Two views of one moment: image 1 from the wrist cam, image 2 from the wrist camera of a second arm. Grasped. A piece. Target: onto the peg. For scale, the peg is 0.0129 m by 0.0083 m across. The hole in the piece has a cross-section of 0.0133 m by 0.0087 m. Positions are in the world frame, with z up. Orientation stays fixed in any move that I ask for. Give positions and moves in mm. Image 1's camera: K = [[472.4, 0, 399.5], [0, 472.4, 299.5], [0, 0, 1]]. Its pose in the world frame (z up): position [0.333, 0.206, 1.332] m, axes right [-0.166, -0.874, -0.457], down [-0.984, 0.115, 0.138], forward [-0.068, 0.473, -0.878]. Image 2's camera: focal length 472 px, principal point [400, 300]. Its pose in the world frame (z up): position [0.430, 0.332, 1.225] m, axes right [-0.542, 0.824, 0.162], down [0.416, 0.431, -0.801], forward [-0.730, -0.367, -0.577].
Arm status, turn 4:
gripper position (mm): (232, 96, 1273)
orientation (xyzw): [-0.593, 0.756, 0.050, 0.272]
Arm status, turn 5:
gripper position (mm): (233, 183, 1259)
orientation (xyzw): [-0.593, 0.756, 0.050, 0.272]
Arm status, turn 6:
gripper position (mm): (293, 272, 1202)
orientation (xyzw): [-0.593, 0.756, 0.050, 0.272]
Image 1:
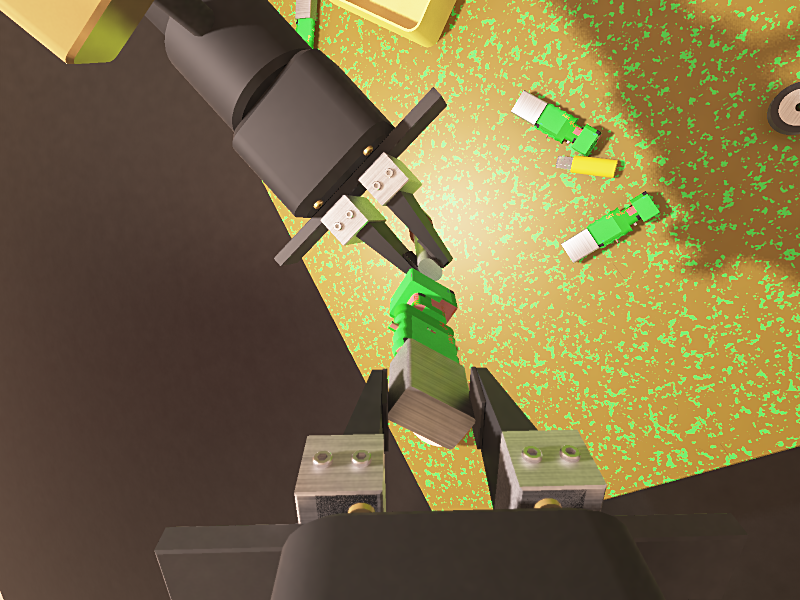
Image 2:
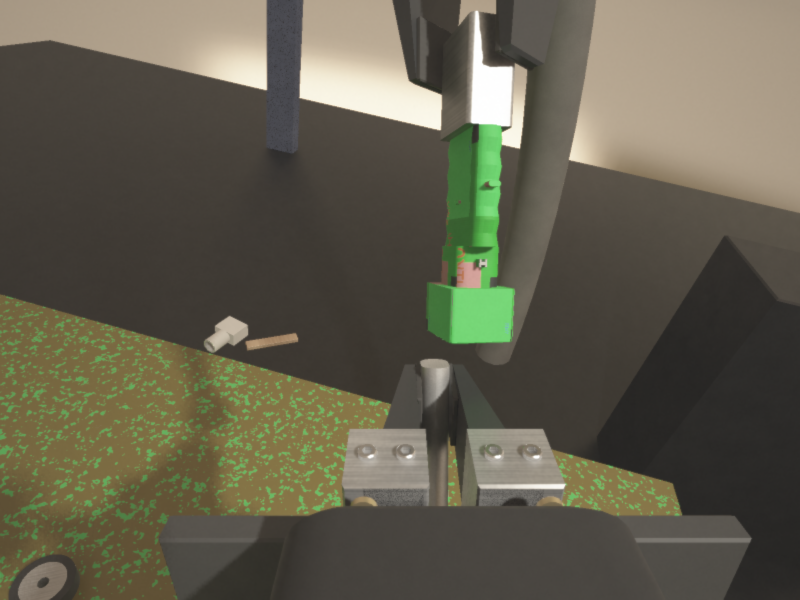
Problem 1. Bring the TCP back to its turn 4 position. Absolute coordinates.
(232, 96, 1273)

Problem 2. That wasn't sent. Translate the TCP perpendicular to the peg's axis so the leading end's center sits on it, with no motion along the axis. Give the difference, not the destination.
(9, -7, 0)
